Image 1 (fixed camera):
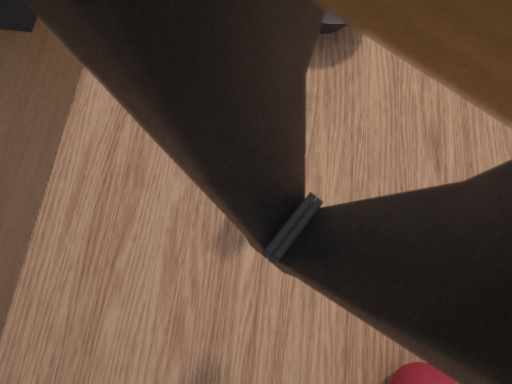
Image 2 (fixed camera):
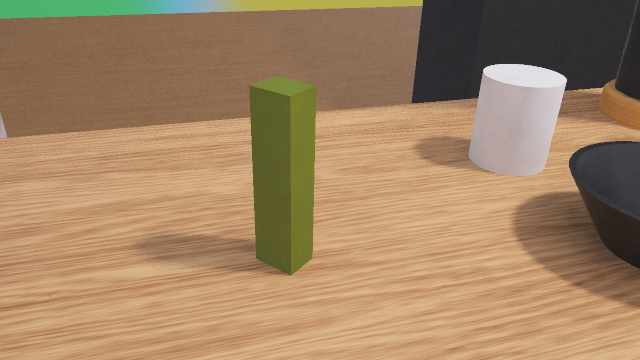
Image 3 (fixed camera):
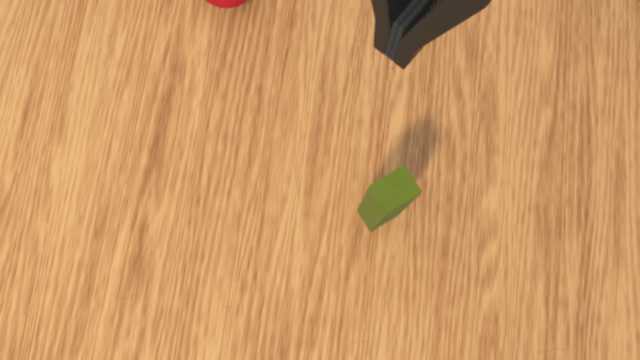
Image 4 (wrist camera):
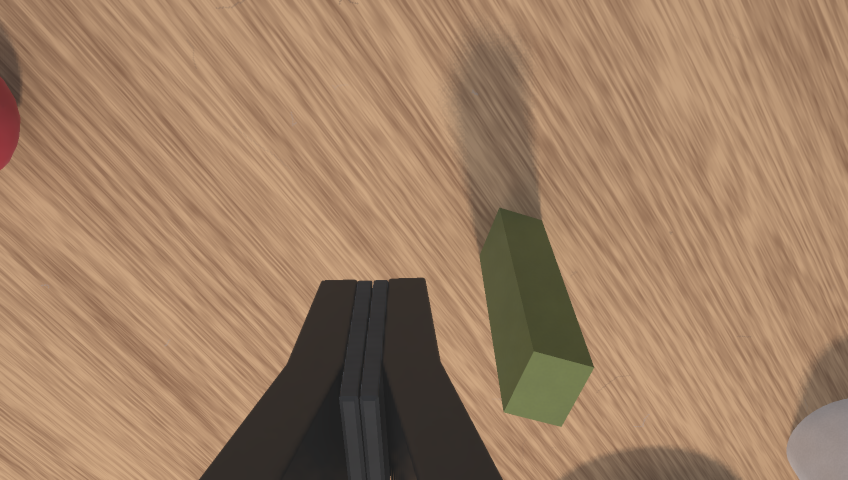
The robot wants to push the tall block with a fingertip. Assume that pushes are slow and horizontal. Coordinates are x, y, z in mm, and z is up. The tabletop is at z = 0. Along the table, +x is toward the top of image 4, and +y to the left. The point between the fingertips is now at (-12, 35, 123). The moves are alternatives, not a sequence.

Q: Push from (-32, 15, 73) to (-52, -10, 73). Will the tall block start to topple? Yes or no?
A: Yes

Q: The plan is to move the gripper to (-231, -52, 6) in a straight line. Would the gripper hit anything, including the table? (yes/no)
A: yes
